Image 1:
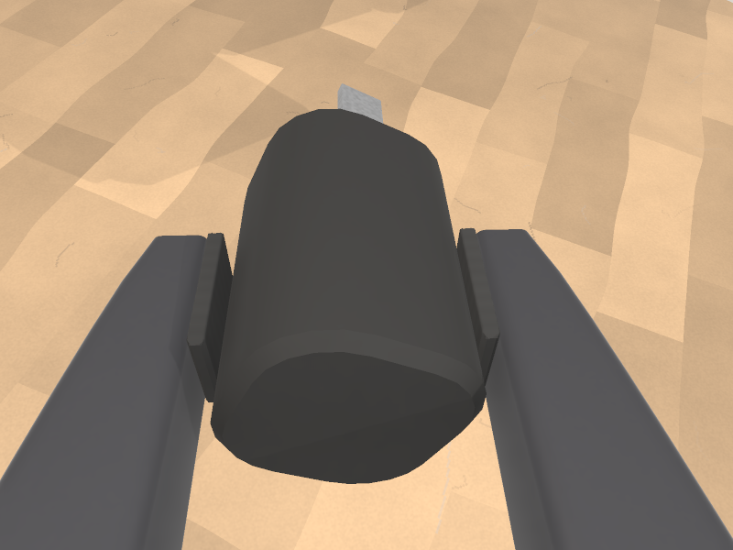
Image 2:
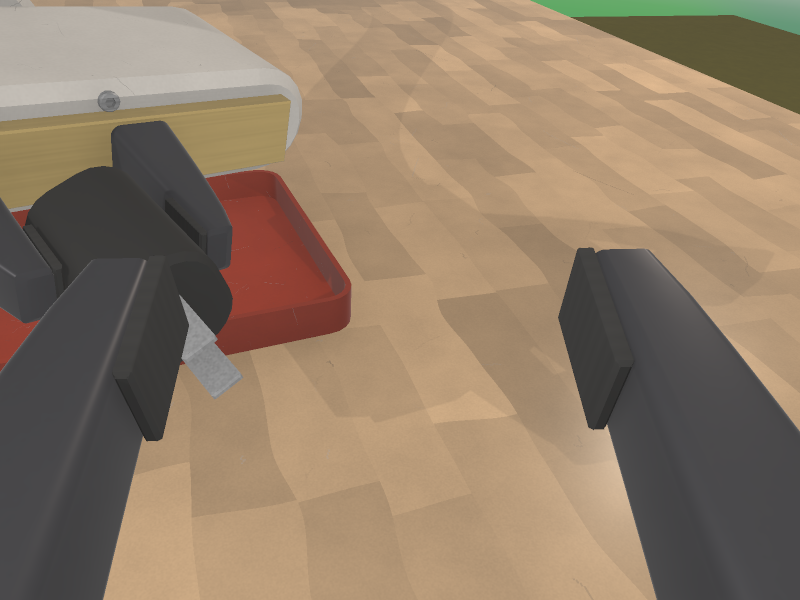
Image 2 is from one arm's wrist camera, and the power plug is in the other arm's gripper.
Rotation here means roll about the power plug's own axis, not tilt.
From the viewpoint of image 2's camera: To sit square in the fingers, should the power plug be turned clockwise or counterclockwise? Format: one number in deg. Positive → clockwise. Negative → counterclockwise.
26
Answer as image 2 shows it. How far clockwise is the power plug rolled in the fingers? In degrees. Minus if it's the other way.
-26
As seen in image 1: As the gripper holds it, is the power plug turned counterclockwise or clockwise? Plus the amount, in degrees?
clockwise, 26°
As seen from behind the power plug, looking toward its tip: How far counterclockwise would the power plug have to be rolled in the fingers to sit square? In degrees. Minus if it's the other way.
26
